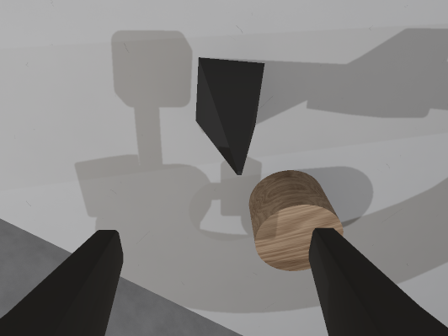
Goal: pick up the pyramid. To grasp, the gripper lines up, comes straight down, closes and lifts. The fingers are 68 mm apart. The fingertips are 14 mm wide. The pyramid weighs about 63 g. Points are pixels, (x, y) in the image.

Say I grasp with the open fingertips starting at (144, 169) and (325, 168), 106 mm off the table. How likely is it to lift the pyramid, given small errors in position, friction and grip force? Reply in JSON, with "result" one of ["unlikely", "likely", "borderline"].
{"result": "borderline"}
